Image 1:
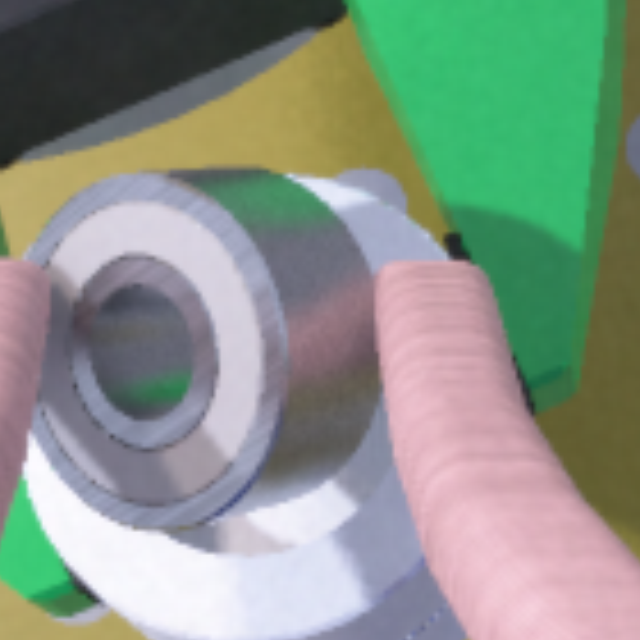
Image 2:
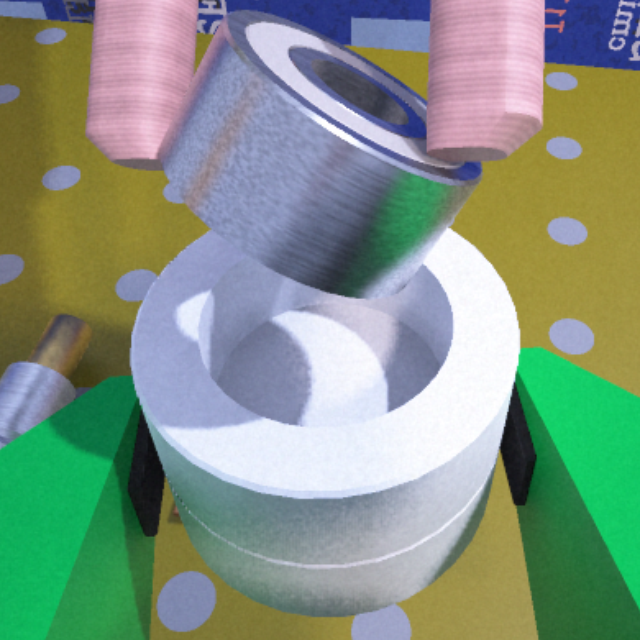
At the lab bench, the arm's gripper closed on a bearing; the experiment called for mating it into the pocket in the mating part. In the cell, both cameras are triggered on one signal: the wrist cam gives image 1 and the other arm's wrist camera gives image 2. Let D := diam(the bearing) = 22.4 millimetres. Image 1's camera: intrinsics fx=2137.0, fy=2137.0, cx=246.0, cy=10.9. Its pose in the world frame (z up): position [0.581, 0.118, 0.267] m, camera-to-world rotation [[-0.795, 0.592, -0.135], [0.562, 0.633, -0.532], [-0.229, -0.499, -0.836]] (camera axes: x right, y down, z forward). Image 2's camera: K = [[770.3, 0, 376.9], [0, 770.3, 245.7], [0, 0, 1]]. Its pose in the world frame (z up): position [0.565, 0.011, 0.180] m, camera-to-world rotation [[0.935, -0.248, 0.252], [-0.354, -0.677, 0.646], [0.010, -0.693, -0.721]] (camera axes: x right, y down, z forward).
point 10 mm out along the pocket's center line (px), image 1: (219, 349)
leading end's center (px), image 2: (292, 204)
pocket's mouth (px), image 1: (251, 395)
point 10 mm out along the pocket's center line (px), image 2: (322, 238)
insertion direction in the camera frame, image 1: [0.22, 0.47, 0.86]
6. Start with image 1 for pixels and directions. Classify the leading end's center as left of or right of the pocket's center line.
right
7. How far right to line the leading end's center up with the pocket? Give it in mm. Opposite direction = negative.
-2
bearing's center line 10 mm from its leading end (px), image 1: (149, 351)
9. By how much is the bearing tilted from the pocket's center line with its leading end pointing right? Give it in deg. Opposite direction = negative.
25
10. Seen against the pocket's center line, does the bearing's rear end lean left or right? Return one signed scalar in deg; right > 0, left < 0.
-25
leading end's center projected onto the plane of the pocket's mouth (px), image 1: (283, 395)
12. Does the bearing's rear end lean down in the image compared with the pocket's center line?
yes
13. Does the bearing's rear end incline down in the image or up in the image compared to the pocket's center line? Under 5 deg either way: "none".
down
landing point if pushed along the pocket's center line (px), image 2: (302, 311)
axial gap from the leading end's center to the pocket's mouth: 13 mm
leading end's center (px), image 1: (244, 334)
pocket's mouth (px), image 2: (326, 318)
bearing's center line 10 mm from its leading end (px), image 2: (355, 100)
